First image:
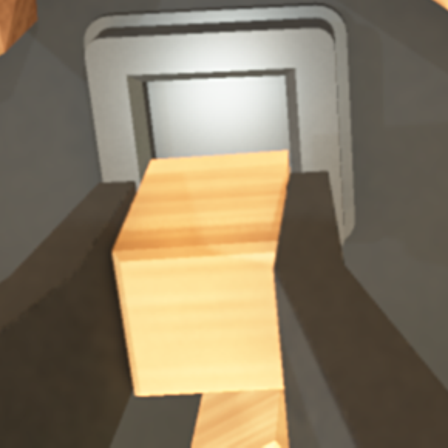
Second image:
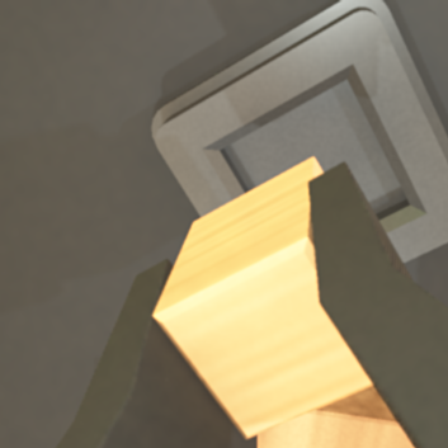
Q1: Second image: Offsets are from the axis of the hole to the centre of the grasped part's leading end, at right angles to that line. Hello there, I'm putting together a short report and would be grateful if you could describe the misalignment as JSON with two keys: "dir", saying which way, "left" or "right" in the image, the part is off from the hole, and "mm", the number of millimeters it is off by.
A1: {"dir": "left", "mm": 3.8}
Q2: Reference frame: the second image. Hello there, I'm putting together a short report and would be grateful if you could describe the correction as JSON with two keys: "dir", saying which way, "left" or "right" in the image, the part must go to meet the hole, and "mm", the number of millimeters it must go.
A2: {"dir": "right", "mm": 3.8}
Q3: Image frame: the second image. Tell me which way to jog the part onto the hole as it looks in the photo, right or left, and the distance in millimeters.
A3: Right, 3.8 millimeters
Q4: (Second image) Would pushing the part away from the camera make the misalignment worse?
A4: Yes
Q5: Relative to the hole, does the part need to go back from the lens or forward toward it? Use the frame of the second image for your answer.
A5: Forward toward the lens, 2.2 mm.
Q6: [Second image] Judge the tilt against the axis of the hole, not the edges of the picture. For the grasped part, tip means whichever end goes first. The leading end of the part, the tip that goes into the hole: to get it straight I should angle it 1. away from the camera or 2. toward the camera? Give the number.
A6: 1
